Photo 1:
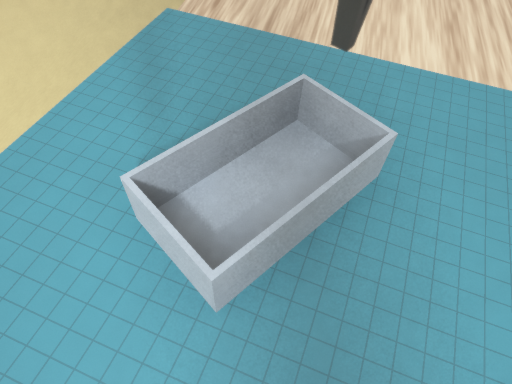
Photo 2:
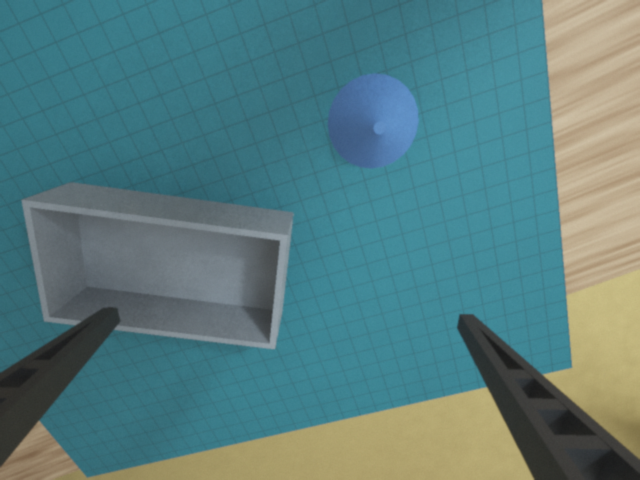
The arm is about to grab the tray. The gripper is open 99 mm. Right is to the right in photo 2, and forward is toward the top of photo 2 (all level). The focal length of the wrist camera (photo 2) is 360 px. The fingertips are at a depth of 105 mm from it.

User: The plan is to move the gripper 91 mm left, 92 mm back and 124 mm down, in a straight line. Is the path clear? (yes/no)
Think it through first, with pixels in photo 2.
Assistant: Path of the gripper's tip: [287, 317] to [181, 325]
Height above the table: 157 mm to 33 mm
After 164 mm, a finger hits the tray at [108, 326].
Answer: no

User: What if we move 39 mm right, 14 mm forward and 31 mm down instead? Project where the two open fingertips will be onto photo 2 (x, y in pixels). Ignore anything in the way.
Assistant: [265, 233] and [545, 238]
